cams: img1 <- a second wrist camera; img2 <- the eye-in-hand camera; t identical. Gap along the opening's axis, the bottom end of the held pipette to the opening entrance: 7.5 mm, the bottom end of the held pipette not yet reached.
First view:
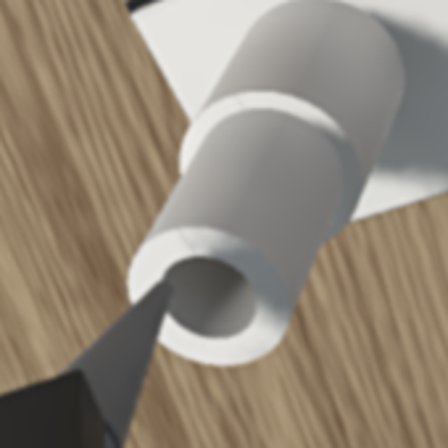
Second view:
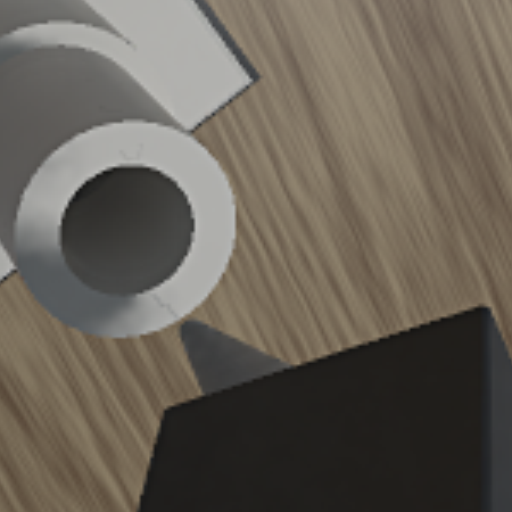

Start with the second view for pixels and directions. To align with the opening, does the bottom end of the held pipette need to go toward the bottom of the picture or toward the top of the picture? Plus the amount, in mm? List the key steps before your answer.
Tip at (191, 331), opening at (127, 231)
Gap along the axis ≈ 7.5 mm
Pushed straight in, it lands at (165, 297)
Its miss has a component of 70.8 px toward the bottom of the picture
Scale that way ≈ 12.03 px/mm
Offset = 70.8 / 12.03 = 5.9 mm
Answer: Up, 5.9 mm
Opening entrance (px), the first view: (207, 298)
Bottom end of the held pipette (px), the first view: (164, 288)
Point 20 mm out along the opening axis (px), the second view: (197, 319)
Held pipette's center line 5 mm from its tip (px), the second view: (212, 353)
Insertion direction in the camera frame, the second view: [-0.35, -0.35, 0.87]
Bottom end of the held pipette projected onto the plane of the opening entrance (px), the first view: (186, 247)
